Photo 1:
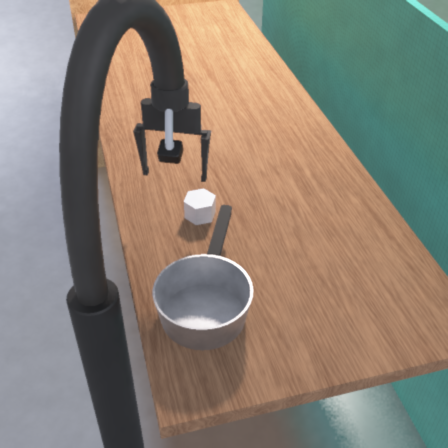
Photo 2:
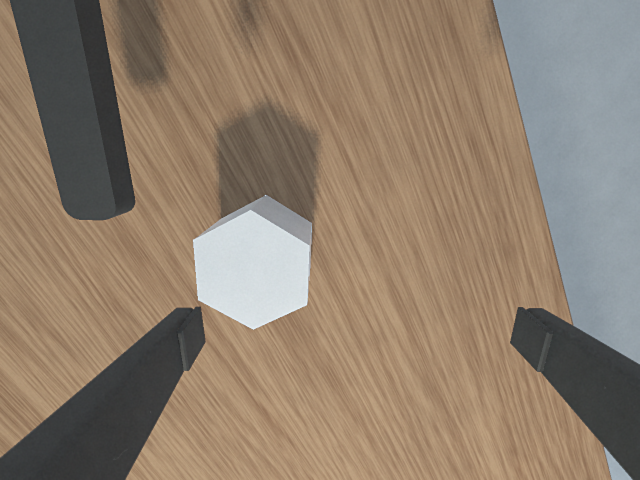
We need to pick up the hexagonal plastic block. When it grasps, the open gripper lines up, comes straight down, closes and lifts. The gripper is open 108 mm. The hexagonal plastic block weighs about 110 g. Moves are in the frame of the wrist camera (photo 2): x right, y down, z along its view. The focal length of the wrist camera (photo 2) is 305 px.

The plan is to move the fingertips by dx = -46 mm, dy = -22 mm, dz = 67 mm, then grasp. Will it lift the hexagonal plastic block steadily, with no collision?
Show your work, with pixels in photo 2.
Open fingertips: (167, 253) and (356, 253)
Their height above the table: 22 mm
Way in: clear.
The fingers overlap it by 21 mm from their tips.
Width at the pads: 57 mm
Once gripped, the pads press on it head-on.
Weight: about 110 g
Center of mass: (260, 258), 3 mm horizontally from the middle of where it's gripped
The pads can hold that.
Answer: Yes

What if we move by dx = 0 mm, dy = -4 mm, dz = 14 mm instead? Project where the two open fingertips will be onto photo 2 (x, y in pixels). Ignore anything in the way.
(217, 305) and (490, 305)

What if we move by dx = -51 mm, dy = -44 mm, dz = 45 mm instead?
(136, 210) and (353, 210)

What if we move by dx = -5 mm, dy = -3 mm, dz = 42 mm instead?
(225, 295) and (447, 295)

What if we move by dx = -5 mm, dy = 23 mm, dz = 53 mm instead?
(232, 339) and (437, 340)

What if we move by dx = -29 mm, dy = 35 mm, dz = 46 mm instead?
(181, 369) and (396, 370)

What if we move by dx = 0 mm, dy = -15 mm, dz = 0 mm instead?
(203, 282) and (512, 282)

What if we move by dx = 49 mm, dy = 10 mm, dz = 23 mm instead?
(340, 331) and (594, 332)
